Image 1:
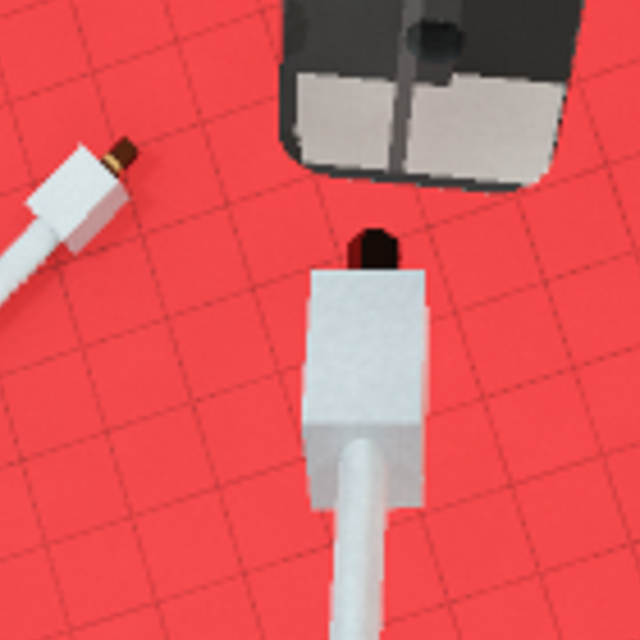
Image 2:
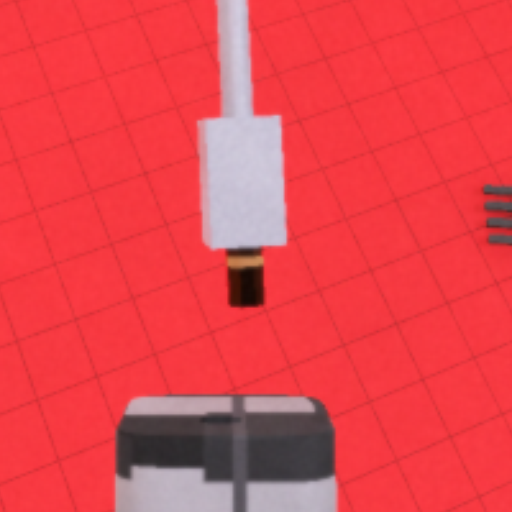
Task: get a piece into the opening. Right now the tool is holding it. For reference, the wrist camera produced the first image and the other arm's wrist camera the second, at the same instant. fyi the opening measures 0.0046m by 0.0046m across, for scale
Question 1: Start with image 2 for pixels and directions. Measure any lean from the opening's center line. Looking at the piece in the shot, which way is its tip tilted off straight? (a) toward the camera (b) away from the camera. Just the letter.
b

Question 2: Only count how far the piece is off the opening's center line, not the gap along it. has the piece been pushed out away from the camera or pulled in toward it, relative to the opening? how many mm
pushed out away from the camera, 11.5 mm

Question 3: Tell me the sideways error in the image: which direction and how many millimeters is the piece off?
Right, 2.9 mm

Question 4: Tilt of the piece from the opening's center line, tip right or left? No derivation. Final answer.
Right

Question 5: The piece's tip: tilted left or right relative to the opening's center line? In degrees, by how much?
3° right
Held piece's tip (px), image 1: [374, 247]
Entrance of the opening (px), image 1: [434, 41]
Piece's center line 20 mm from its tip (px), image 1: [364, 443]
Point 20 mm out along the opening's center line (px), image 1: [414, 237]
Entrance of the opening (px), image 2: [221, 419]
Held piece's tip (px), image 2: [246, 305]
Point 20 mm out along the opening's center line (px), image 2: [221, 233]
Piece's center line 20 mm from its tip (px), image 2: [238, 136]
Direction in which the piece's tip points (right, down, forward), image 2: [0.05, 1.00, -0.07]
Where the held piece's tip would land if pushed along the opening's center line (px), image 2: [246, 401]
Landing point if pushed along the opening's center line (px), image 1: [386, 144]

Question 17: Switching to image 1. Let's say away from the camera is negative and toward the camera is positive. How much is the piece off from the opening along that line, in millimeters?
-11.5 mm
